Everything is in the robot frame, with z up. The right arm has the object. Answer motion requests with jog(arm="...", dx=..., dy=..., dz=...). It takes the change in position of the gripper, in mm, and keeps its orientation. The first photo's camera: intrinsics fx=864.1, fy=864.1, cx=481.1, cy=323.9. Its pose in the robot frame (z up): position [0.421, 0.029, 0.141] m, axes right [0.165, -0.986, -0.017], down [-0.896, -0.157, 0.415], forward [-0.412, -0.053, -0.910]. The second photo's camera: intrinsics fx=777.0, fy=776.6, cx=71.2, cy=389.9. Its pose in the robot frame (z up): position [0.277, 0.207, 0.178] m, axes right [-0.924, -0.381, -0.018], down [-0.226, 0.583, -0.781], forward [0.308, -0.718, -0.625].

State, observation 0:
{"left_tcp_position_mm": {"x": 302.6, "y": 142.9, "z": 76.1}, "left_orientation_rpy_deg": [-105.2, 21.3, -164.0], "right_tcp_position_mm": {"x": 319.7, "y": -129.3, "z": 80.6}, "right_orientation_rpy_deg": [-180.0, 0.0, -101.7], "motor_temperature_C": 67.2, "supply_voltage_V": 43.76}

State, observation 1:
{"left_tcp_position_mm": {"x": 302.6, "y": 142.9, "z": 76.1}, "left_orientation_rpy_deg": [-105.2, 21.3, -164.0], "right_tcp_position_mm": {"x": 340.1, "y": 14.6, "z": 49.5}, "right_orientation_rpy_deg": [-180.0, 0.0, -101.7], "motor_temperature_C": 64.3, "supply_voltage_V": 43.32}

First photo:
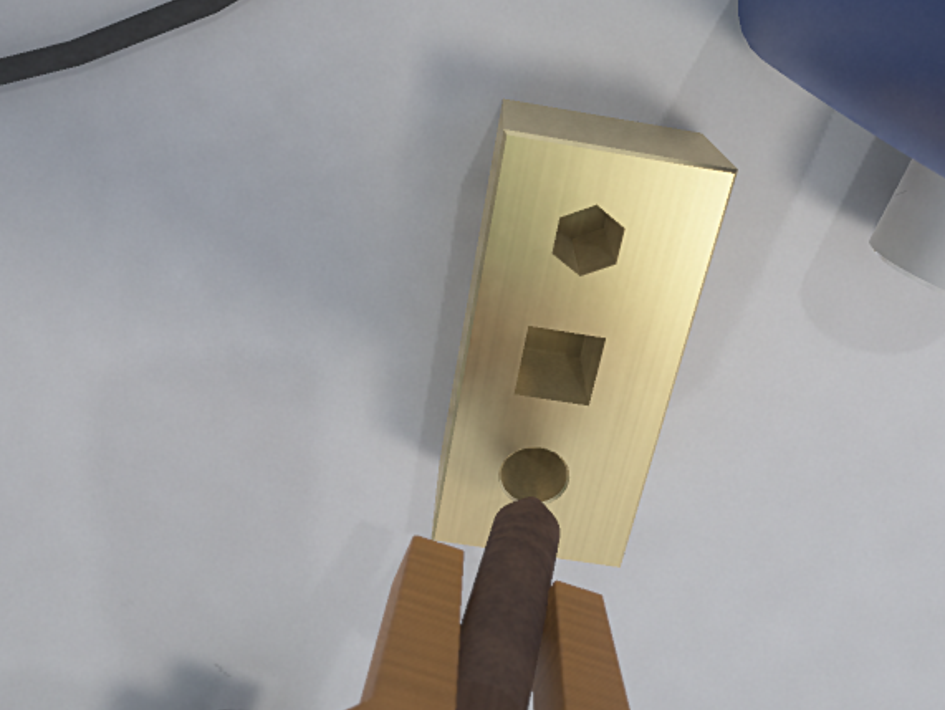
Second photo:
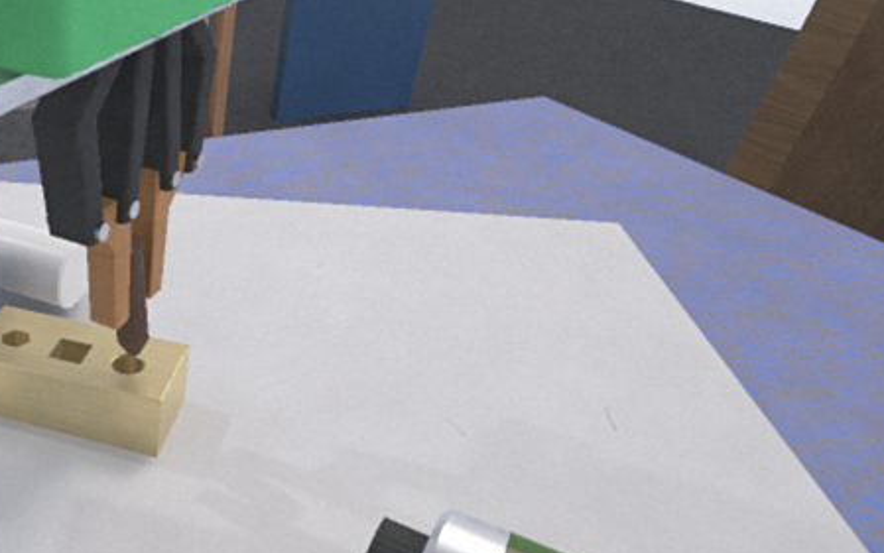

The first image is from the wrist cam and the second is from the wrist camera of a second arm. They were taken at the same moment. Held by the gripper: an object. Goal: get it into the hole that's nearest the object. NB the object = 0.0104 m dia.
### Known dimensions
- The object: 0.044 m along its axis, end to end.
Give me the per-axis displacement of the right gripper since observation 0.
{"x": 20.4, "y": 143.9, "z": -31.1}
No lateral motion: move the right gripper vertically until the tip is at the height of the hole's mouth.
jog(arm="right", dx=0.0, dy=0.0, dz=-5.7)
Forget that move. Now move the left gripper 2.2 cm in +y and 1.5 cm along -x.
jog(arm="left", dx=-15.0, dy=22.0, dz=0.0)
